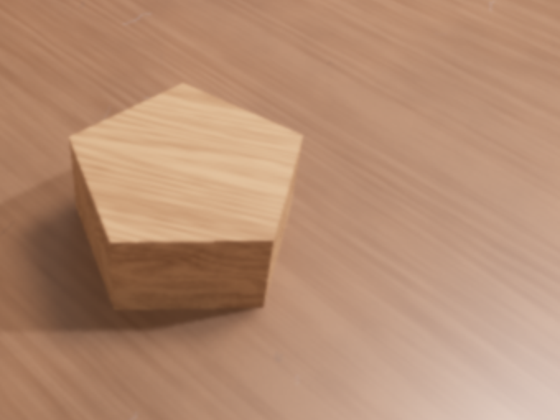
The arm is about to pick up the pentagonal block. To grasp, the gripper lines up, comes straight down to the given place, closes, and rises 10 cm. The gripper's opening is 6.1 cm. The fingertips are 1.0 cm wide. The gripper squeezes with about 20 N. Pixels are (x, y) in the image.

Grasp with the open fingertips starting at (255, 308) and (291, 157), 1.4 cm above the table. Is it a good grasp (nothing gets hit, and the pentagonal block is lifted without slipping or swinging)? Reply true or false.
true
